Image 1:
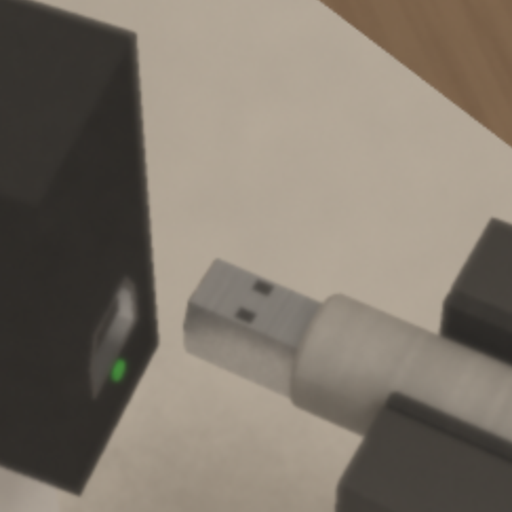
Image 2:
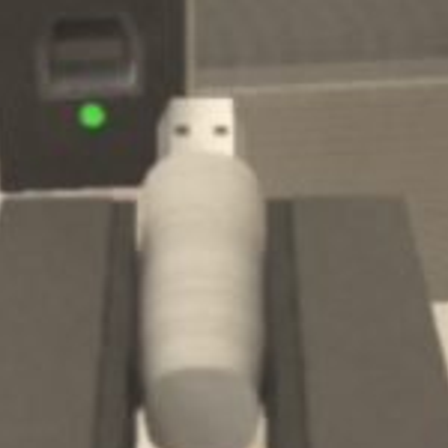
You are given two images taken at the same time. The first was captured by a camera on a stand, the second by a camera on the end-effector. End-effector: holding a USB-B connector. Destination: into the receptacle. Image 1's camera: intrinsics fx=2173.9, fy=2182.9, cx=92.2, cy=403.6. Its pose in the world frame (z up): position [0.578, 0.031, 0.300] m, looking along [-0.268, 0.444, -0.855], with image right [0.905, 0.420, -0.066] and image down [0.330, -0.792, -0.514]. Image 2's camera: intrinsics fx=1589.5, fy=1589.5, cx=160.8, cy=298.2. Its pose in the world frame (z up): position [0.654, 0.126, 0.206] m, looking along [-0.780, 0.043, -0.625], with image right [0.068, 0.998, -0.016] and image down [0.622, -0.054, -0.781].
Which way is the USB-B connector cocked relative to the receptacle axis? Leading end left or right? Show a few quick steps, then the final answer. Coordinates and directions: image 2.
Leading end at [201, 130]
30 mm back along its center line: [201, 335]
If it were straight, that would be at [234, 334]
The difference has a component of 33.0 px left
At about 12.57 px/mm, that's 33.0 / 12.57 = 2.6 mm
Its back end leans asin(2.6 / 30) = 5° that way, so its leading end points right
Final answer: right
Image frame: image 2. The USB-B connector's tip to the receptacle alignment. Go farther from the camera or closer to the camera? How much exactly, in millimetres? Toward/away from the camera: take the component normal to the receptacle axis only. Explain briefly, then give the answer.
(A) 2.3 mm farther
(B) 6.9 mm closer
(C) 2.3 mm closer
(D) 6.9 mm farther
Image 2: leading end at [201, 130], receptacle at [89, 54]
Image 1: leading end at [202, 299], receptacle at [112, 332]
Let g be the gap along the axis, d the offset away from image 2's camera, and s the offset to the right in image 2
s ≈ 9.7 mm
In image 2 it looks 7.7 mm out along the axis: 0.5 g + 0.87 d - 0.06 s = 7.7
In image 1 it looks 7.2 mm out along the axis: 0.96 g + 0.25 d + 0.11 s = 7.2
Solving: g = 4.6 mm, d = 6.9 mm
Final answer: B
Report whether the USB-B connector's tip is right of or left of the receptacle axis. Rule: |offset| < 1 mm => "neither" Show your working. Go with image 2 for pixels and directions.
Leading end at [201, 130], receptacle at [89, 54]
Gap along the axis ≈ 4.5 mm
Pushed straight in, it lands at [197, 105]
Its miss has a component of 101.6 px right
Scale that way ≈ 10.51 px/mm
Offset = 101.6 / 10.51 = 9.7 mm
Final answer: right
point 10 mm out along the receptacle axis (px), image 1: [211, 367]
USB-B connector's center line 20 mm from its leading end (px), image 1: [389, 381]
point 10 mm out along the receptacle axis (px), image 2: [92, 111]
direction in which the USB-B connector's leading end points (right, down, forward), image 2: [0.02, -0.63, 0.78]
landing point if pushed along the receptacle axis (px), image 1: [159, 285]
